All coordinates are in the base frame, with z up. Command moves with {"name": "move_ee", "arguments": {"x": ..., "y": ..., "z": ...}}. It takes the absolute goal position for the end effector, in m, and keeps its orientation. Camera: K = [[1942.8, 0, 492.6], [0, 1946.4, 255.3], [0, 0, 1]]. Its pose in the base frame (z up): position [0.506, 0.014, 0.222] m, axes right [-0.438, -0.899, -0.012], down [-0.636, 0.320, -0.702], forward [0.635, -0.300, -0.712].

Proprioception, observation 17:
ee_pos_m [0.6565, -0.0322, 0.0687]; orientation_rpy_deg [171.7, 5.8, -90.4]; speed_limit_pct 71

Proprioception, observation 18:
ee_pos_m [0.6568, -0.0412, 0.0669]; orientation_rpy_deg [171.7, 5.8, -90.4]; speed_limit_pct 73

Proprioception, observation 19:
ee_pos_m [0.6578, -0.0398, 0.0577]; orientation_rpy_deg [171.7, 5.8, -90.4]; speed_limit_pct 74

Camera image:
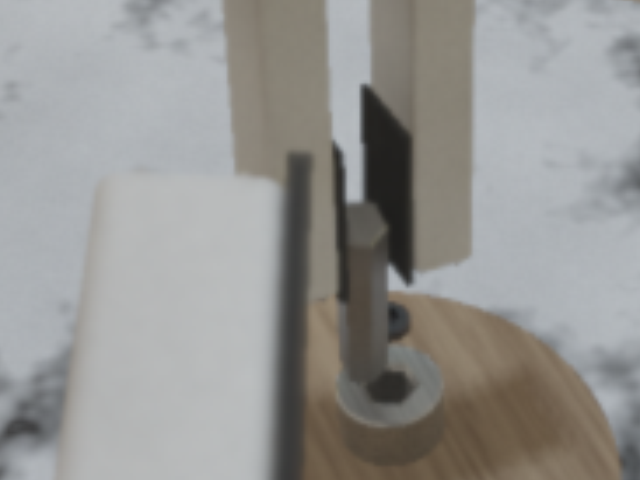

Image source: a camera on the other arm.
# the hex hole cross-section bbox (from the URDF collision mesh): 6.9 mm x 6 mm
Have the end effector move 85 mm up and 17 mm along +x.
{"name": "move_ee", "arguments": {"x": 0.6748, "y": -0.0398, "z": 0.1427}}

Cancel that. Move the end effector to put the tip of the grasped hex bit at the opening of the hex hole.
{"name": "move_ee", "arguments": {"x": 0.6540, "y": -0.0419, "z": 0.0566}}
